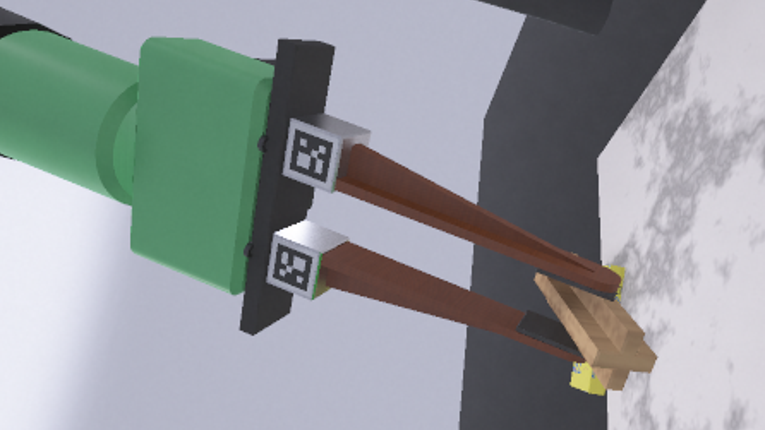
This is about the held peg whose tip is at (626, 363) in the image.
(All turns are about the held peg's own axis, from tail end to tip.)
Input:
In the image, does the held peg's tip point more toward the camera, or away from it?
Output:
Toward
